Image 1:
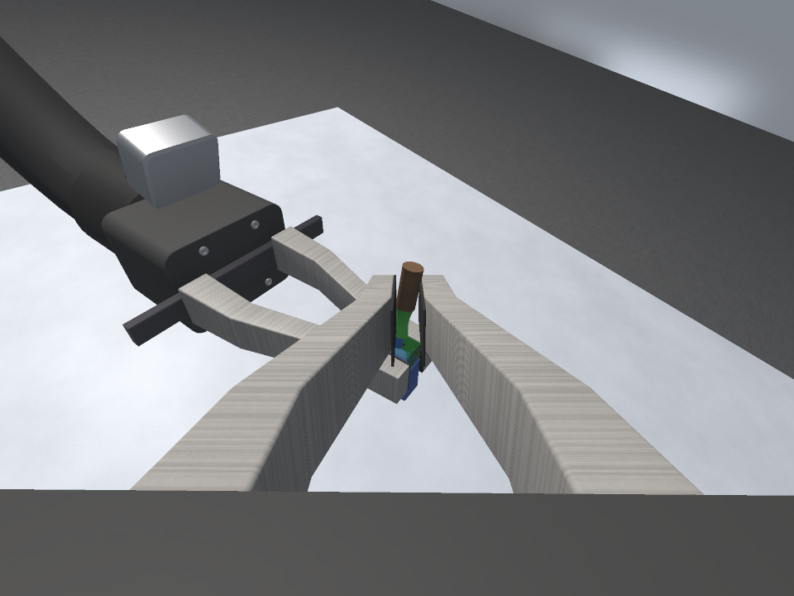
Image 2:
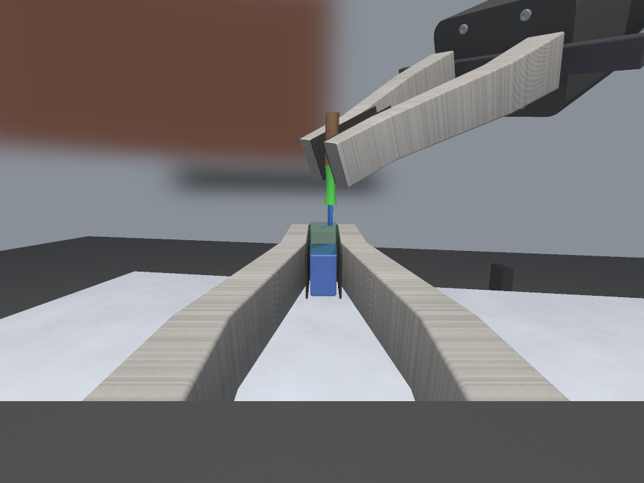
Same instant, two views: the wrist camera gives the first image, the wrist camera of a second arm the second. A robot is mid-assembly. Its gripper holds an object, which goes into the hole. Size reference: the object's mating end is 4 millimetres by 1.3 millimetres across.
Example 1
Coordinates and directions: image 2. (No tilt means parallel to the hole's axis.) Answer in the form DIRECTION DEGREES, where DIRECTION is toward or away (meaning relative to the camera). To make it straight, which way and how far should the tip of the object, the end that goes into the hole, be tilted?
away 7.9

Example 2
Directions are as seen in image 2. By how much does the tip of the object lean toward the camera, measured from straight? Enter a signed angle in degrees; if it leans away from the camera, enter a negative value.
7.9°

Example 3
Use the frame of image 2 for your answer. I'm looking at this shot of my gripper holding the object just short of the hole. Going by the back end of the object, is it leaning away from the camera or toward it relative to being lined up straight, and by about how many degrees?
Away from the camera, 7.9°

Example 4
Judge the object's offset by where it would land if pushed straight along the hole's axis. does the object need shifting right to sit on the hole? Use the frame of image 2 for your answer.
no

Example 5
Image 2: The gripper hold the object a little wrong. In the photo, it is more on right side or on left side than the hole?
Right side
